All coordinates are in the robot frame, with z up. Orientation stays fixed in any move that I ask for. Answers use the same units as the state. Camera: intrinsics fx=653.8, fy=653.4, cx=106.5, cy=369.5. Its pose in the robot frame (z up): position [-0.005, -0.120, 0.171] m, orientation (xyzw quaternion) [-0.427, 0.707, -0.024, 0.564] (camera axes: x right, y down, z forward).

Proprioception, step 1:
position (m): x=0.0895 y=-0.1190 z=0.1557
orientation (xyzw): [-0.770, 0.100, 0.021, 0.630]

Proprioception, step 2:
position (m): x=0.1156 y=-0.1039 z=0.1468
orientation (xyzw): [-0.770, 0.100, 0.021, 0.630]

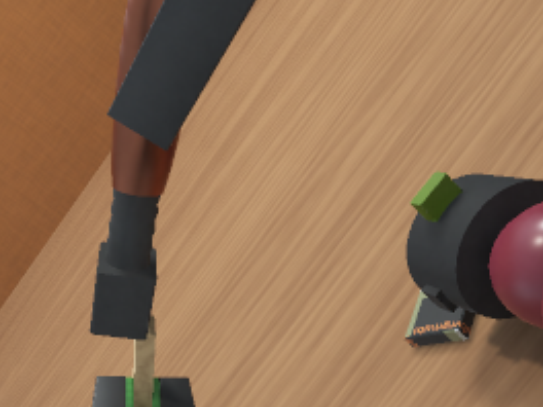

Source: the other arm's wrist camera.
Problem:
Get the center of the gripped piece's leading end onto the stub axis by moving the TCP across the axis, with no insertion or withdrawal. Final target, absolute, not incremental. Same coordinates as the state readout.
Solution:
x=0.1162 y=-0.1074 z=0.1425

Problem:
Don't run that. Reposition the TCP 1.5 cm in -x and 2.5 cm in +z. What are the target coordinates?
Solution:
x=0.1006 y=-0.1039 z=0.1718
